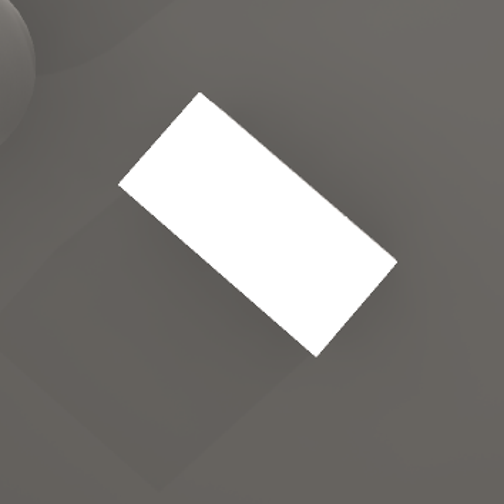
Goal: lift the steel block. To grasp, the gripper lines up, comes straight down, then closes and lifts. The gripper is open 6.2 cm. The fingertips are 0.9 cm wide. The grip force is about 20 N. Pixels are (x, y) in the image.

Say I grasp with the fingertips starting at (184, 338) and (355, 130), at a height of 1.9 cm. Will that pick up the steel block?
Yes
